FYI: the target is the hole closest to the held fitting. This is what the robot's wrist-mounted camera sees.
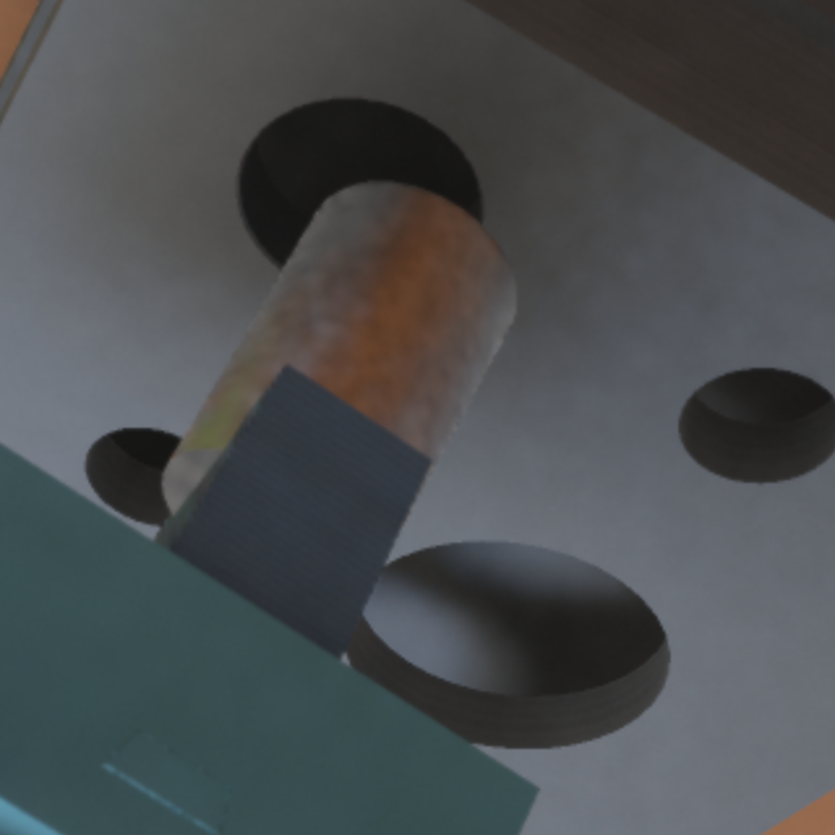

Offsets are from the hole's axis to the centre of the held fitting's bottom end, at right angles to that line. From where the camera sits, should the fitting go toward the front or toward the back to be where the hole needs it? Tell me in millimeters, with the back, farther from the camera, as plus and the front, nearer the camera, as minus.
+3.1 mm
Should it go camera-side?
No.
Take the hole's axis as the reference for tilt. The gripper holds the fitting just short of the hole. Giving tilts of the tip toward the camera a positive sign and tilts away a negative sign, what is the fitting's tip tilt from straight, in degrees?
+10°
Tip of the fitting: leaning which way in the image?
Right
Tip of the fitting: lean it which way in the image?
Left
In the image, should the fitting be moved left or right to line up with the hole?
Left
